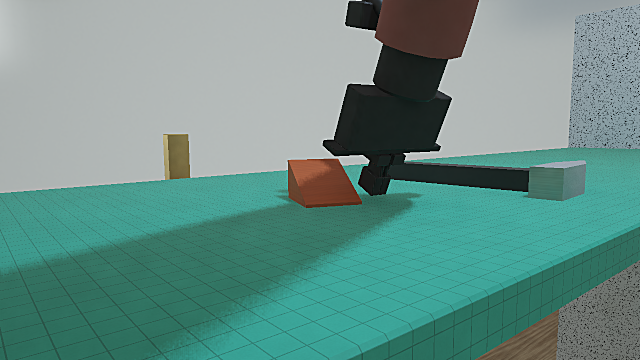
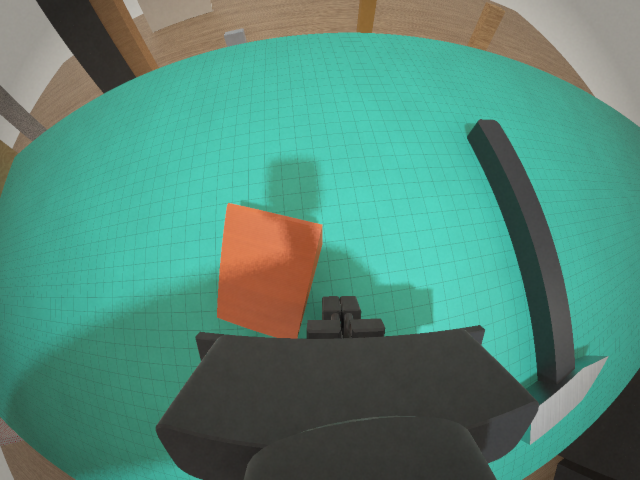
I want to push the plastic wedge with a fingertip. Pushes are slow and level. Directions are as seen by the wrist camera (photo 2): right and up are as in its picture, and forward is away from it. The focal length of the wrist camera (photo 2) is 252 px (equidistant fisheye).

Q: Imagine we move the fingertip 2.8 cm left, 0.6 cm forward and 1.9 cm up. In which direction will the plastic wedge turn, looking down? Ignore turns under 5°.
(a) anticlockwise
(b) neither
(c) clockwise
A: b
